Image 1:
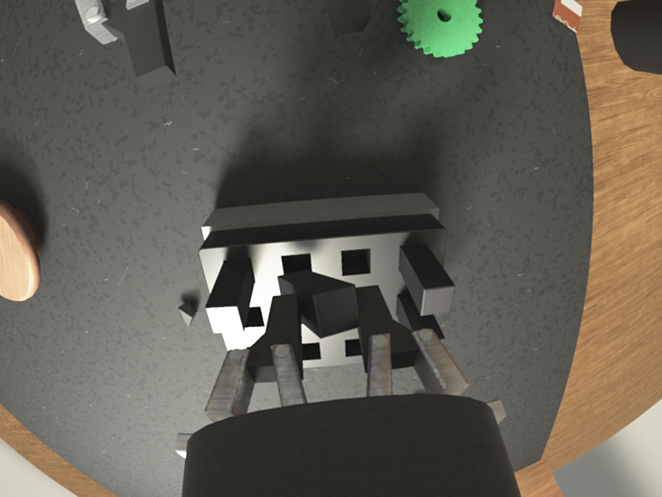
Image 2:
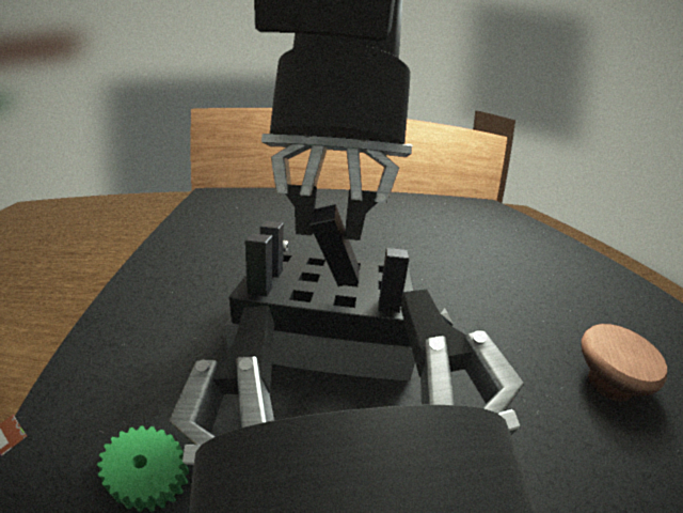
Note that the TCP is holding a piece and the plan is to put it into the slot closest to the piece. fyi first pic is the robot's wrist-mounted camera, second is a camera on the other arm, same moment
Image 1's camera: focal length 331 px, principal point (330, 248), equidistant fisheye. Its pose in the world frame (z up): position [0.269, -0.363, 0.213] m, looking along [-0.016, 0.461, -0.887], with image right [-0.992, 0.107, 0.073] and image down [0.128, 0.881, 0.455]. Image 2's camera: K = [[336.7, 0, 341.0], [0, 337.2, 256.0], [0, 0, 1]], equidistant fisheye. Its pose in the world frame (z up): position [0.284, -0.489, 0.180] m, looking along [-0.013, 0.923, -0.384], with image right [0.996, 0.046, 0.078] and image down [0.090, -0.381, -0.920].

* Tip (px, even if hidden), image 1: (294, 287)
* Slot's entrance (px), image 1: (297, 267)
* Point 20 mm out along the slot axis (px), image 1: (296, 287)
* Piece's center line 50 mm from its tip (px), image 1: (329, 306)
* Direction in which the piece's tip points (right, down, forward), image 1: [-0.36, -0.03, 0.93]
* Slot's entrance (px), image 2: (345, 301)
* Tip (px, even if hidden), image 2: (349, 277)
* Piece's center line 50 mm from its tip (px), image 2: (327, 225)
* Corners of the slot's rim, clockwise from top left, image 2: (335, 294), (356, 297), (355, 308), (332, 305)
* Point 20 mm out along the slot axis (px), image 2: (347, 277)
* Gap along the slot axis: 20.0 mm
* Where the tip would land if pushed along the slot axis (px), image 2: (346, 301)
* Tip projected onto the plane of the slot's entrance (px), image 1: (295, 267)
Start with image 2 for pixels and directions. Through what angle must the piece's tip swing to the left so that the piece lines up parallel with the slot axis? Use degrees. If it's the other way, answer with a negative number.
19
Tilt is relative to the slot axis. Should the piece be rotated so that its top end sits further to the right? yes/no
yes
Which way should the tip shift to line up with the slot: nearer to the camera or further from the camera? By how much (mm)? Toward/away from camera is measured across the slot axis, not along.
Further, 0.1 mm
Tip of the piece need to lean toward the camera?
Yes
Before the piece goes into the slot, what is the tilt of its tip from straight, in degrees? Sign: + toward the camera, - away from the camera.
-23°
